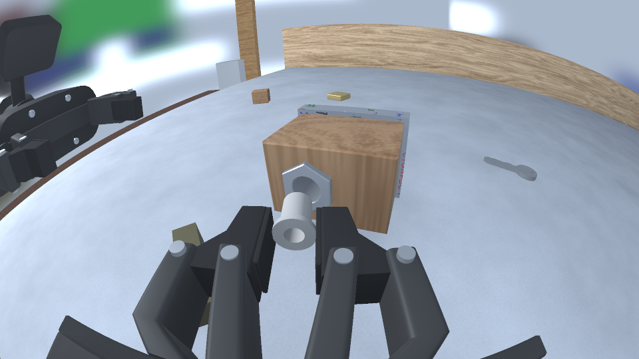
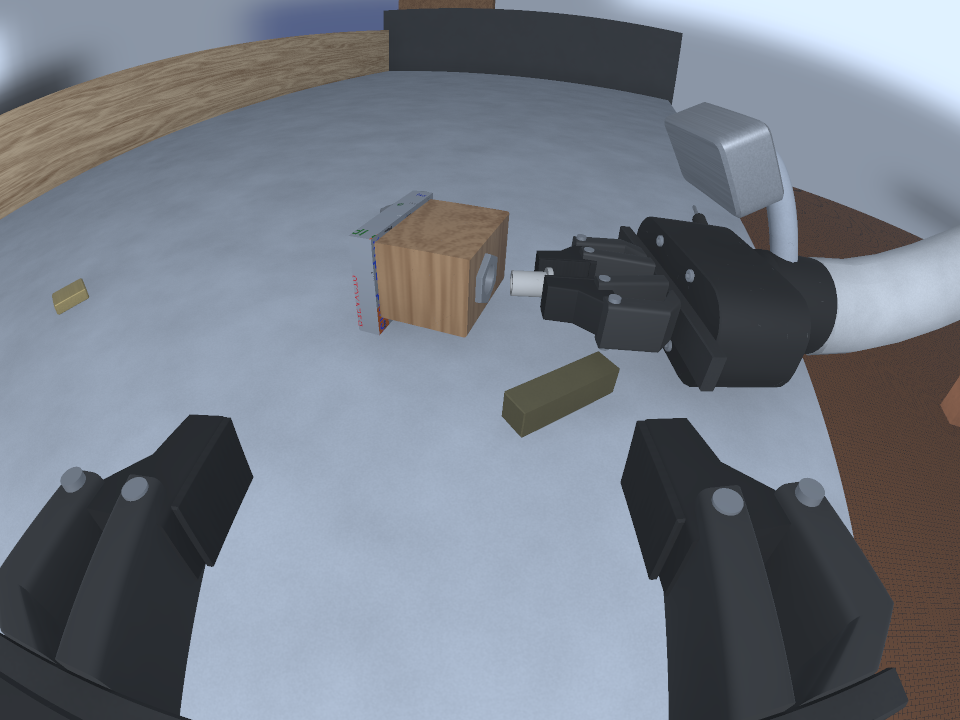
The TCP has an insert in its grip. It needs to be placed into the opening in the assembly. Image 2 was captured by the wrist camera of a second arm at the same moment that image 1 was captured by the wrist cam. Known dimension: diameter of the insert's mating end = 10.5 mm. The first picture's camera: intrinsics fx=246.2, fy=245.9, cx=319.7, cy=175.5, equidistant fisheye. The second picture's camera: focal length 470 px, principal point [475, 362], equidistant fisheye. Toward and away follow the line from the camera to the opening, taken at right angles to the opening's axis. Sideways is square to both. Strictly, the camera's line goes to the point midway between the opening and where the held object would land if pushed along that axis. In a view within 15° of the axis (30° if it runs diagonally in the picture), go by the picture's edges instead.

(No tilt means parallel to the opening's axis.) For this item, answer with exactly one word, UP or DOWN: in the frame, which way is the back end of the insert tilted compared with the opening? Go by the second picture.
UP
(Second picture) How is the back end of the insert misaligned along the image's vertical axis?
Tilted up
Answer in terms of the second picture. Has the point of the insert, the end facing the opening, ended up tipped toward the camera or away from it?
Toward the camera
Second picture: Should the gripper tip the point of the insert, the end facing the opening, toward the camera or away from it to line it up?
Away from it
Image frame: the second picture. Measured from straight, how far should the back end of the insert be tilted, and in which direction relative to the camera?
18°, toward the camera
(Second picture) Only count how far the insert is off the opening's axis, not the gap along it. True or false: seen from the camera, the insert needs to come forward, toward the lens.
True
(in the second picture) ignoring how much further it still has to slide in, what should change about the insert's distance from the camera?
make it closer
